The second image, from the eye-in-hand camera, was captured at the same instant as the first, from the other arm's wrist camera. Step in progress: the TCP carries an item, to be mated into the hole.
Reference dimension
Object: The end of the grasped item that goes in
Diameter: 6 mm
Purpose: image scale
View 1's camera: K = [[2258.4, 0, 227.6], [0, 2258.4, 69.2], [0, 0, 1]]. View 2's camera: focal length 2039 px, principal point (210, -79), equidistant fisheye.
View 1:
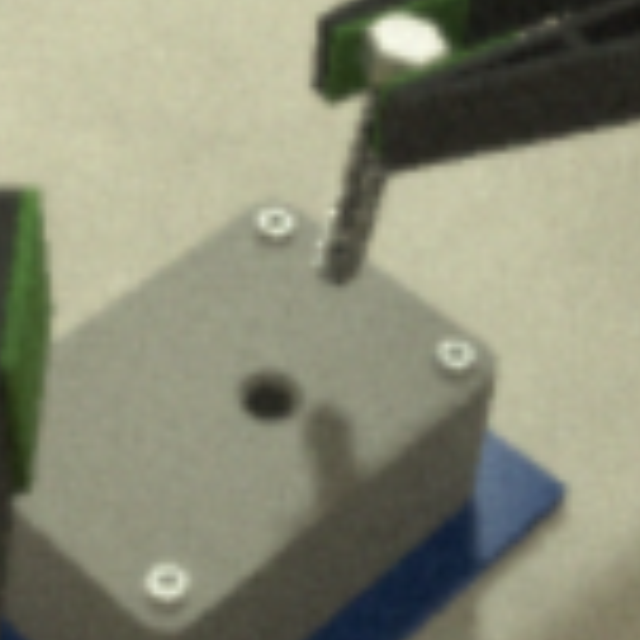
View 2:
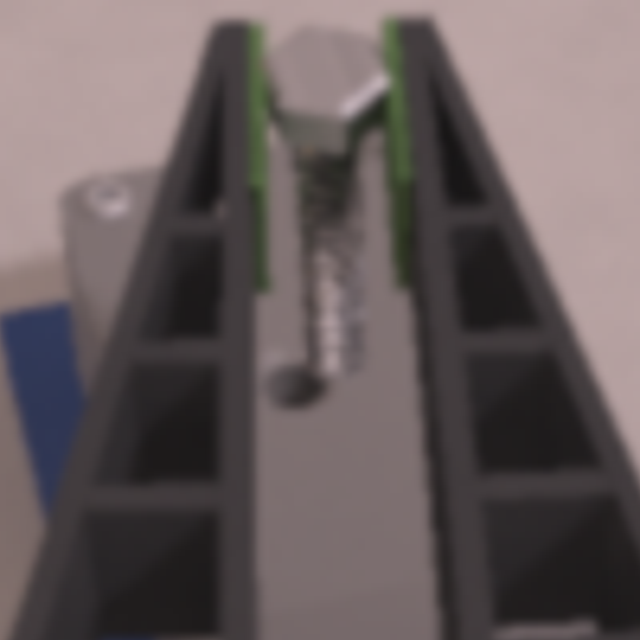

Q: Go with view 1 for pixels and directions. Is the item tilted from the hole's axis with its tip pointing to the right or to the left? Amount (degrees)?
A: left, 8°
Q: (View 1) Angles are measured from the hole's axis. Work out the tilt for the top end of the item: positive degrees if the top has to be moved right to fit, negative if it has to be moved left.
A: -8°
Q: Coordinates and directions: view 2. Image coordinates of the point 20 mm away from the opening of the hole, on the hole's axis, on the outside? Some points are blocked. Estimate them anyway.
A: (290, 234)
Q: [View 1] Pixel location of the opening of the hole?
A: (270, 396)
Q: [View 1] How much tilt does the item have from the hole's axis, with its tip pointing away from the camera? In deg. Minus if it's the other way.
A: -4
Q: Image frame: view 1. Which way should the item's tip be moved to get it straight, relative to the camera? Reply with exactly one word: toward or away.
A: away
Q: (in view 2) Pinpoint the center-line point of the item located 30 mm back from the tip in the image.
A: (327, 146)
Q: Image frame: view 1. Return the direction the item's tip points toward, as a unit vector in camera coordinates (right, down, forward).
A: [-0.19, 0.77, 0.60]
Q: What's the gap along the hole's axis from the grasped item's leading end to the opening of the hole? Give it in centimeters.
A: 1.46 cm
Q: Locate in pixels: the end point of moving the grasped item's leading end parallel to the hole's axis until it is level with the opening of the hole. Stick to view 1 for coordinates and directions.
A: (326, 347)
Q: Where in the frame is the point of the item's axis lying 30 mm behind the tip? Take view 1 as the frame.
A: (389, 98)
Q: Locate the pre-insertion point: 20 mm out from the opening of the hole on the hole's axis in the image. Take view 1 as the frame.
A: (279, 293)
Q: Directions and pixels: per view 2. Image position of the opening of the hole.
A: (293, 378)
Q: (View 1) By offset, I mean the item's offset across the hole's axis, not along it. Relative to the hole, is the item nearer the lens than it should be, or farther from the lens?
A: Farther
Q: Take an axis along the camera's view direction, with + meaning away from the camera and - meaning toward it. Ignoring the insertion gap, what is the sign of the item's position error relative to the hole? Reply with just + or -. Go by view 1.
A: +
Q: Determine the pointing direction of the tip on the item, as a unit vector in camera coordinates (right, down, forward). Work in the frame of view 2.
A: [0.07, 0.74, 0.67]
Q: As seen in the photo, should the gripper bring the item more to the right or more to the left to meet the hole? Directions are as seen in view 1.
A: It should bring it more to the left.
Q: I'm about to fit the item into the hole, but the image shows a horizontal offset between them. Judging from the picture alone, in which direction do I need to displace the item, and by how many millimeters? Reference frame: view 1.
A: Left, 6.9 mm.
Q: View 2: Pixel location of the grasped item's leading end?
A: (335, 357)
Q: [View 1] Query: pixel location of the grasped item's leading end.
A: (335, 272)
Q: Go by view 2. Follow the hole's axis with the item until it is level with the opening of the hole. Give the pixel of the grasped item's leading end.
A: (334, 460)
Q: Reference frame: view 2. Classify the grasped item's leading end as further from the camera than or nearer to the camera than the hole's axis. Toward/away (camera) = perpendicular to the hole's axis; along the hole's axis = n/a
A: nearer
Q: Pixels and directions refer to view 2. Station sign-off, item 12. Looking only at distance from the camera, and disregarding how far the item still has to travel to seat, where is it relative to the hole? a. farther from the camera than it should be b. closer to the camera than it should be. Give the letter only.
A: b
